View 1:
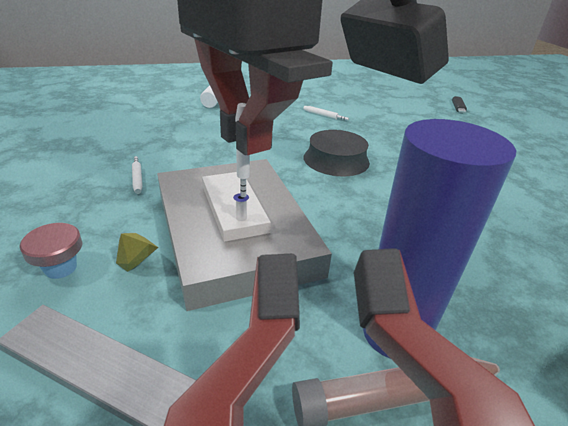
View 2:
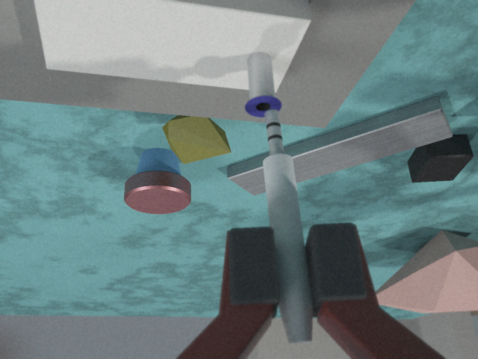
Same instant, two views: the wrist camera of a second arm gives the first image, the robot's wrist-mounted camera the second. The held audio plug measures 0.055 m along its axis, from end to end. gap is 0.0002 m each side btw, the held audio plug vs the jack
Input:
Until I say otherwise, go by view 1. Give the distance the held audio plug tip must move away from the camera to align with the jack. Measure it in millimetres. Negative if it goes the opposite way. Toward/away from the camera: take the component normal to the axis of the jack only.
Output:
+2

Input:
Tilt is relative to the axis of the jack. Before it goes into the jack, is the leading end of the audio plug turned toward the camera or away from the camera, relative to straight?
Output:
away
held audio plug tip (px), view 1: [243, 196]
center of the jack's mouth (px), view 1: [241, 197]
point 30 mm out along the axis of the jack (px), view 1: [240, 151]
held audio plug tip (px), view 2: [271, 111]
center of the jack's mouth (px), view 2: [263, 106]
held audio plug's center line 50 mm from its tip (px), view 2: [297, 316]
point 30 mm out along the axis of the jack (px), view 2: [272, 217]
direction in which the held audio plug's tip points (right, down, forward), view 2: [-0.07, -0.90, 0.43]
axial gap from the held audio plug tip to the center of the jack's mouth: 2 mm
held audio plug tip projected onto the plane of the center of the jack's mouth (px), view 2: [271, 105]
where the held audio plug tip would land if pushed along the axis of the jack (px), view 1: [243, 198]
